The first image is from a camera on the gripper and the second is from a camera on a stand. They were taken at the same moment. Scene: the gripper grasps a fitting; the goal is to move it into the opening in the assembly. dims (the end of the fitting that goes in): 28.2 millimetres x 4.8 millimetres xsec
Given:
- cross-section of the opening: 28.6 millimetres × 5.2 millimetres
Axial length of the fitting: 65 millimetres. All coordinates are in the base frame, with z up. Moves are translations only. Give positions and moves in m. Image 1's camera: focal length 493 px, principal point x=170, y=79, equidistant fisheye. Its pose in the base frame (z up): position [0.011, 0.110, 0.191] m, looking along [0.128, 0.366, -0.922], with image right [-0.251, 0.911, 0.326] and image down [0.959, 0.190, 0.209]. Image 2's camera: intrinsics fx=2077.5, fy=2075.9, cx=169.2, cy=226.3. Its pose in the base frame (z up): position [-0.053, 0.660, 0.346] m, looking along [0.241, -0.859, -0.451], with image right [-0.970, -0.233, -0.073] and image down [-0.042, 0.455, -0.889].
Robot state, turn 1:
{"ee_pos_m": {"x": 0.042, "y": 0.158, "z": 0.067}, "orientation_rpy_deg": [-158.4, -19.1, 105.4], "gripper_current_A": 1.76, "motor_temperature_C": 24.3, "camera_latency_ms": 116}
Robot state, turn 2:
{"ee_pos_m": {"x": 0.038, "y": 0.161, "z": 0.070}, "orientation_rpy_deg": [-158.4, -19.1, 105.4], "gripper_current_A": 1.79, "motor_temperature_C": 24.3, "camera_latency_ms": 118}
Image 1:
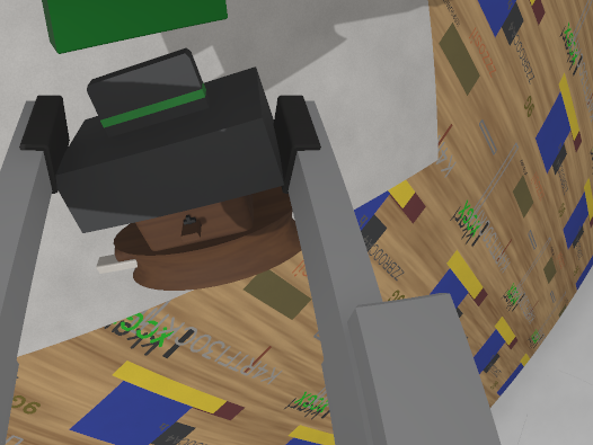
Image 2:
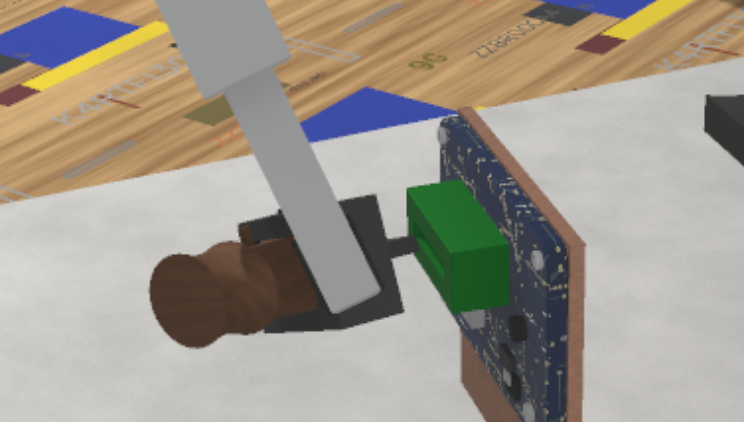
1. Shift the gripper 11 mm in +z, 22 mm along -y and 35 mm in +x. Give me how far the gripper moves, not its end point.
{"x": 0.035, "y": -0.022, "z": 0.011}
